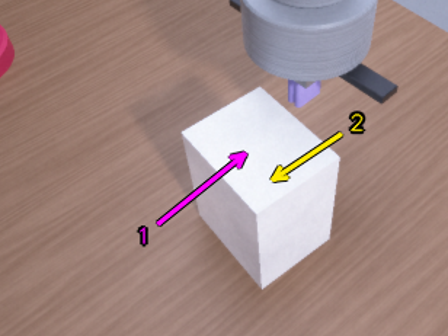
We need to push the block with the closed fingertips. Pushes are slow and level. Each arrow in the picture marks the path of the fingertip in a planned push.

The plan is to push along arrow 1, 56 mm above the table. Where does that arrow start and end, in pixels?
From (159, 223) to (244, 154)

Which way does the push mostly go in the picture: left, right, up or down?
right

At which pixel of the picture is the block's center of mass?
(260, 189)

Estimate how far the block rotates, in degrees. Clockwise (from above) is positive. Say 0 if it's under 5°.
25
